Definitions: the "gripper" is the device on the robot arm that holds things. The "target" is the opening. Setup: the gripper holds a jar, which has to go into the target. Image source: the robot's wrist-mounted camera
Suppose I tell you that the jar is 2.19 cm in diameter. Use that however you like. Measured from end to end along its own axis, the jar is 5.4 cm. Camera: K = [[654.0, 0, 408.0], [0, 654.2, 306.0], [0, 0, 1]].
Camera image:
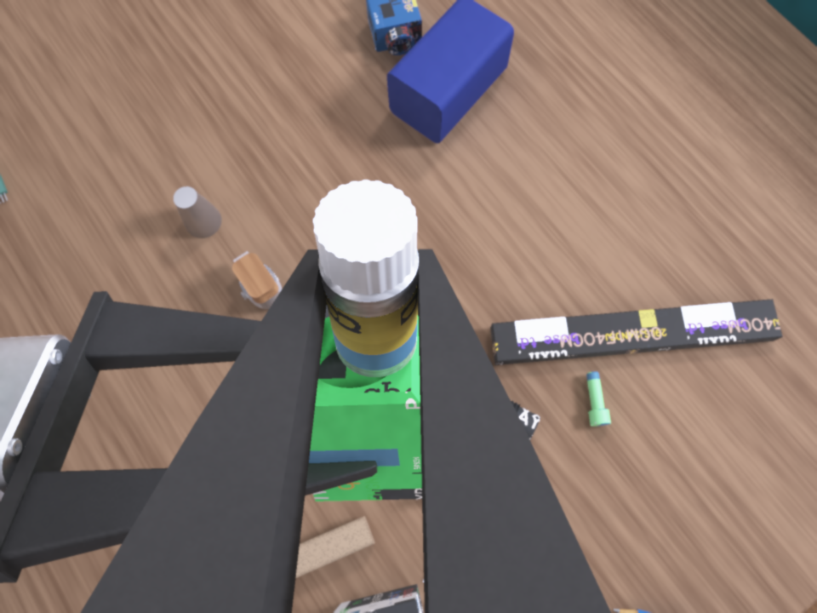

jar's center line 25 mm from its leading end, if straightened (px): [367, 279]
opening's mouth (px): [354, 346]
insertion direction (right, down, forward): [0.06, 0.67, 0.74]
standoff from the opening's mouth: 2.0 mm
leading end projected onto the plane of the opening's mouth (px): [377, 348]
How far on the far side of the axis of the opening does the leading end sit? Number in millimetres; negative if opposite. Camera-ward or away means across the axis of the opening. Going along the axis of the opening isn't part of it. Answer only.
-1.9
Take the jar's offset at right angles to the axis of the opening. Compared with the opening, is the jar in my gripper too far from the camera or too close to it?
It's too close to the camera.
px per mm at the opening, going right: 3.6
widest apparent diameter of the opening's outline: 101 px
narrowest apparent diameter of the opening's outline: 78 px
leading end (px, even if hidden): [376, 343]
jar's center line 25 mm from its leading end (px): [372, 295]
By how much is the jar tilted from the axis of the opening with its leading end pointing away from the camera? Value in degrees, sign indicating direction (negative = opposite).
12
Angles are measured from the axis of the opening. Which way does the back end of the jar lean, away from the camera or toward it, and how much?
Toward the camera, 12 degrees.
